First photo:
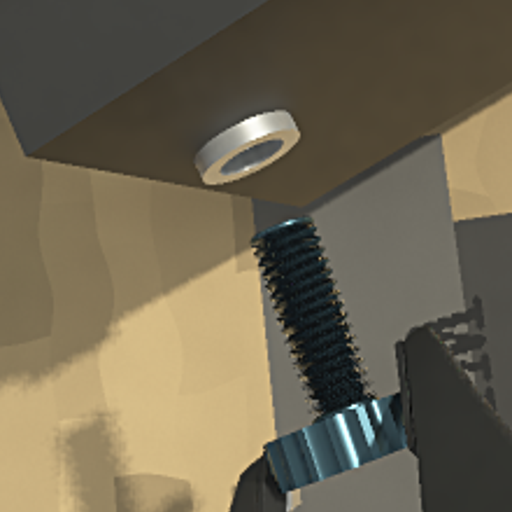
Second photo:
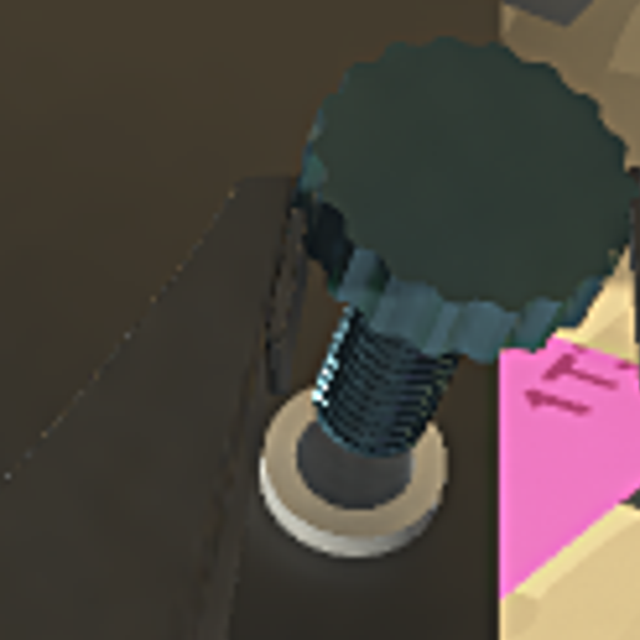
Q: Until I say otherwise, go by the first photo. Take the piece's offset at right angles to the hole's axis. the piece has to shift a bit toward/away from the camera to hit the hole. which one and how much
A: away, 2.3 mm
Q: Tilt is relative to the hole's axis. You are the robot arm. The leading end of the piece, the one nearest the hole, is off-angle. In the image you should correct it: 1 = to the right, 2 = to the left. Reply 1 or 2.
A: 2
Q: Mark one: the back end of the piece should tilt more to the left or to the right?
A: right
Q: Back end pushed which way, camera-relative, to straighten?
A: Toward the camera.
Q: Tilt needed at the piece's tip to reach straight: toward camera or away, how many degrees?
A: Away, 2°
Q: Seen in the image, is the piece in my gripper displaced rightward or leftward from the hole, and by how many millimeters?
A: Leftward, 0.8 mm
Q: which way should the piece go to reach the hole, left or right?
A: right
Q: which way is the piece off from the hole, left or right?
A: left
